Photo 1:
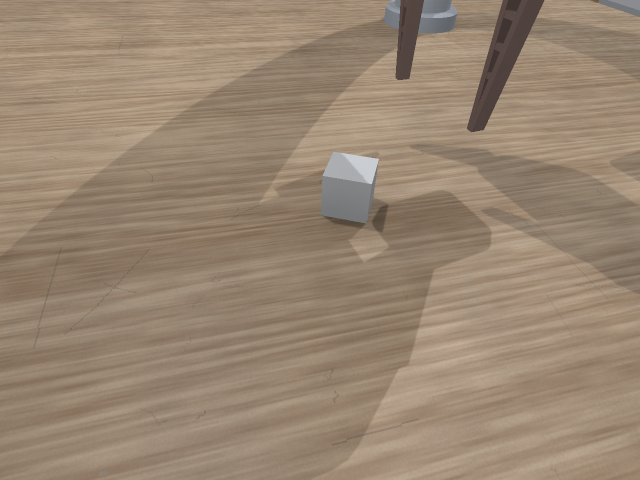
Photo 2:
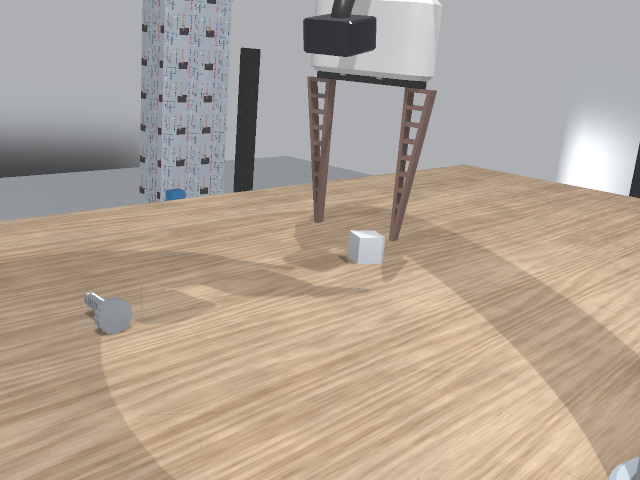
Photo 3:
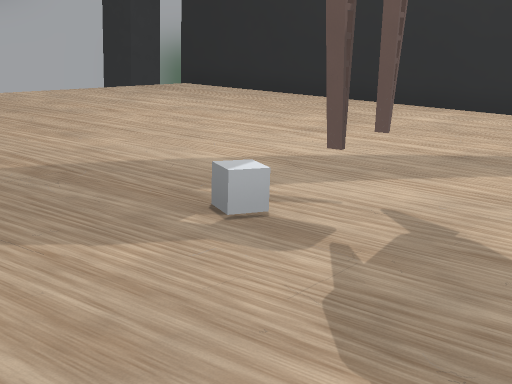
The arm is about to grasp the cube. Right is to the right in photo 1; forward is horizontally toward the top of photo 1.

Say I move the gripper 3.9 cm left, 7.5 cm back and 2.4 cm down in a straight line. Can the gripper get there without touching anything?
No.
